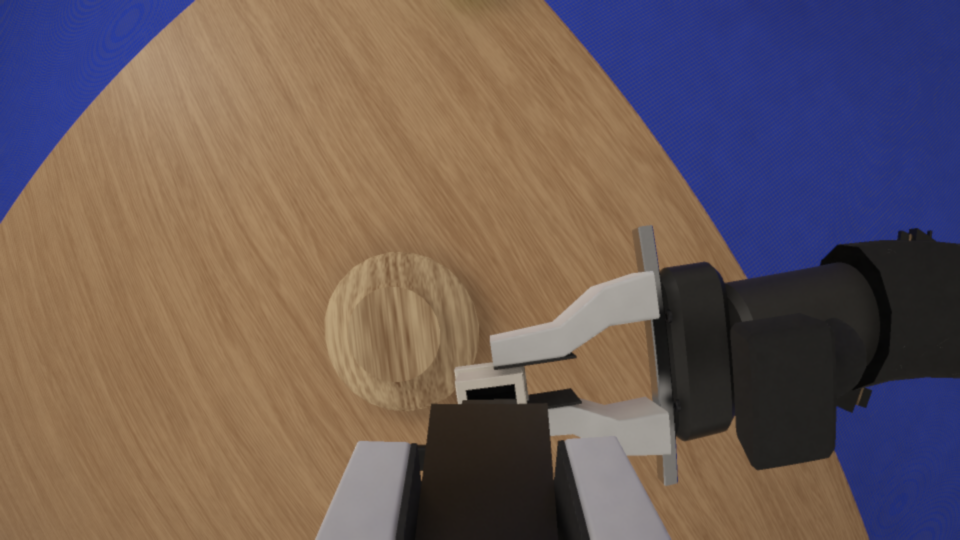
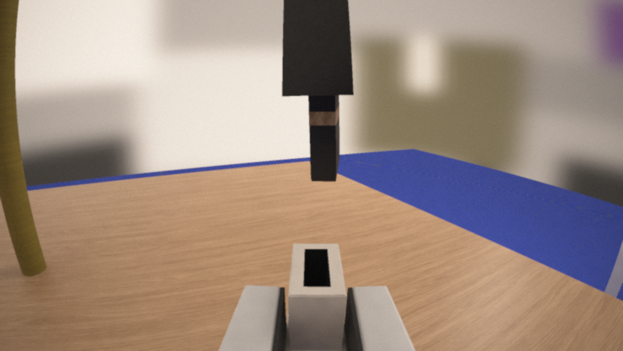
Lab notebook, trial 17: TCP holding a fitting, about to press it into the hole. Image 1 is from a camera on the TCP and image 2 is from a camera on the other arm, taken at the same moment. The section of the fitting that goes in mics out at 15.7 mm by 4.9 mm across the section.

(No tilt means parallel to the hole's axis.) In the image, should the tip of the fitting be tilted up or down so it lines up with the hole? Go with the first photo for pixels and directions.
down
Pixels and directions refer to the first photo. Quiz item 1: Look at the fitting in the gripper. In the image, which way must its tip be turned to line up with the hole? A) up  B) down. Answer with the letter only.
B
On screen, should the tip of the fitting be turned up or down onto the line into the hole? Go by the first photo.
down
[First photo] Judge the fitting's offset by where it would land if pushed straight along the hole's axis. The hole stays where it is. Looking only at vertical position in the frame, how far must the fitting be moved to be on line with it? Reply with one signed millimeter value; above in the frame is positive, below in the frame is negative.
-1.8 mm
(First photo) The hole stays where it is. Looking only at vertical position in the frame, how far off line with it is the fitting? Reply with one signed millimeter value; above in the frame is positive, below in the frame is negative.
+1.8 mm
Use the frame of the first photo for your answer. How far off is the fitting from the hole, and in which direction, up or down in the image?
1.8 mm up
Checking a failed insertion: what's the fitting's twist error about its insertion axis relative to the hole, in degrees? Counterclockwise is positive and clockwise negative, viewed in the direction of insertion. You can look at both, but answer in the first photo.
-7°
